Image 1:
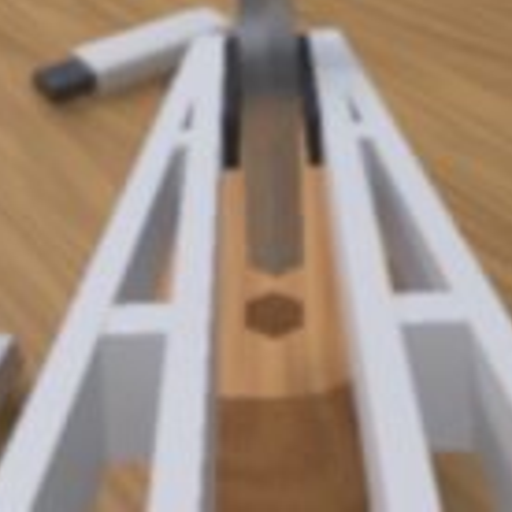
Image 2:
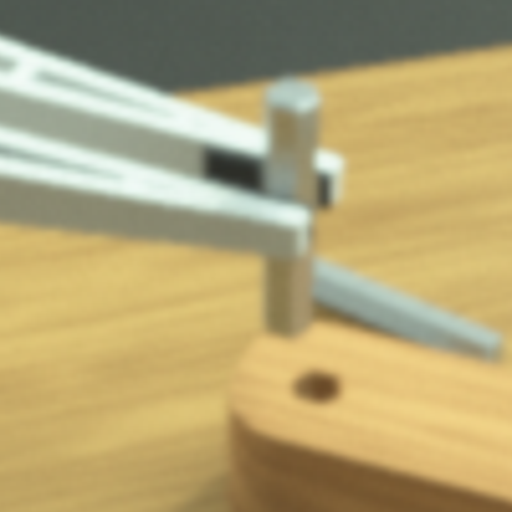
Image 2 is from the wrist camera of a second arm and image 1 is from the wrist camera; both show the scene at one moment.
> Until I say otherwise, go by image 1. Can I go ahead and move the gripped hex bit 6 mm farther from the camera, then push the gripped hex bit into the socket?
Yes. It's already straight, so go ahead.
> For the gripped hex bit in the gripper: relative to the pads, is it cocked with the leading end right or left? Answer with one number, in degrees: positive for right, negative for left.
-1
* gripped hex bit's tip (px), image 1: [275, 258]
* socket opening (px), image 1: [274, 313]
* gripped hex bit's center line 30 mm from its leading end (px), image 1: [267, 31]
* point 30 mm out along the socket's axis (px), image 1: [264, 96]
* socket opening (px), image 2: [317, 387]
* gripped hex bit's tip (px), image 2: [286, 326]
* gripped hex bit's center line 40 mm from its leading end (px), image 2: [292, 115]
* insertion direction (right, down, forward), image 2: [-0.03, 0.78, 0.62]
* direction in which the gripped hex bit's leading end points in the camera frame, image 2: [-0.03, 0.78, 0.63]
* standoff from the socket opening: 11 mm
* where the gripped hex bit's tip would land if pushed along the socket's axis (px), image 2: [284, 381]
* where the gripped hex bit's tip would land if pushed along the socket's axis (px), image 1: [279, 344]
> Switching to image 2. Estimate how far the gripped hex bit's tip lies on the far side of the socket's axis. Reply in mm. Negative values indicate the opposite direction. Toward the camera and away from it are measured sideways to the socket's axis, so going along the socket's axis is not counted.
1
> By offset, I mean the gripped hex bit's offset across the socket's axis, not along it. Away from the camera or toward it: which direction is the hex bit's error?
Away from the camera.
